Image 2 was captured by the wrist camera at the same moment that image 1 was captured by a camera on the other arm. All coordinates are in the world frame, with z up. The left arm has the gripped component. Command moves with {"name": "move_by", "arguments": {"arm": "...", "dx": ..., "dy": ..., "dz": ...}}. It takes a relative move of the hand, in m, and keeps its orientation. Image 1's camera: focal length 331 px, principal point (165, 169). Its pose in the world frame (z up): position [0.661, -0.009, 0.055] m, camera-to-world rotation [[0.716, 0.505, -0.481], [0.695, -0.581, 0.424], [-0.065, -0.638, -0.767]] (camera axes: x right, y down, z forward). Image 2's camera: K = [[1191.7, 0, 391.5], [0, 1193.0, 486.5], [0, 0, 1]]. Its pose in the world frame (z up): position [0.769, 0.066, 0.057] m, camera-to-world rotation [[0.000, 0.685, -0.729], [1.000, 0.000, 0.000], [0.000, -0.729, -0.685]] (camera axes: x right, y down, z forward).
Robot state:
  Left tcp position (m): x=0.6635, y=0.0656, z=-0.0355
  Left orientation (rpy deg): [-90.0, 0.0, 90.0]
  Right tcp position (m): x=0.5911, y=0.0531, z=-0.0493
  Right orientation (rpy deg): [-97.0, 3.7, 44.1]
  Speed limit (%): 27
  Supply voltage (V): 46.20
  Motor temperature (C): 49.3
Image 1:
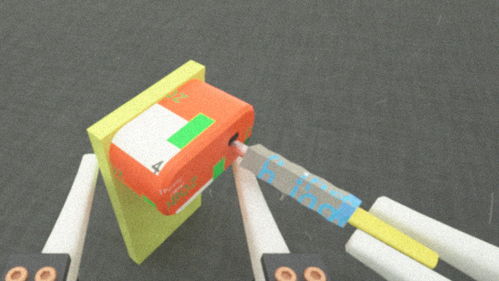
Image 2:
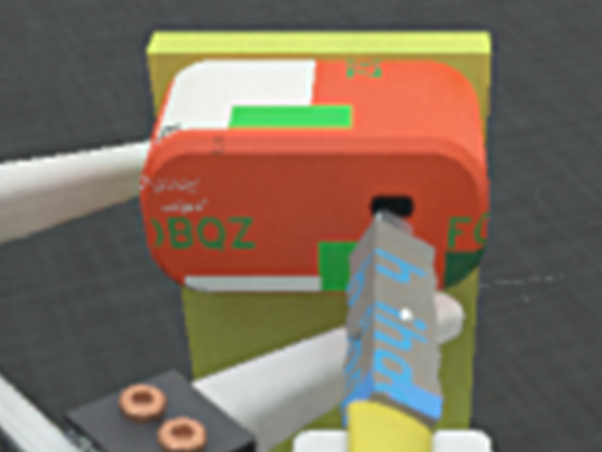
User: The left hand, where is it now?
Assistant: x=0.6635, y=0.0656, z=-0.0355
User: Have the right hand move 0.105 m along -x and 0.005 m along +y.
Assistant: {"name": "move_by", "arguments": {"arm": "right", "dx": -0.1050, "dy": 0.0050, "dz": 0.0000}}
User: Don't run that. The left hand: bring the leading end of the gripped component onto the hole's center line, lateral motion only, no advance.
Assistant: {"name": "move_by", "arguments": {"arm": "left", "dx": 0.0000, "dy": 0.0001, "dz": 0.0031}}
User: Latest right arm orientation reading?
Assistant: [-97.0, 3.7, 44.1]
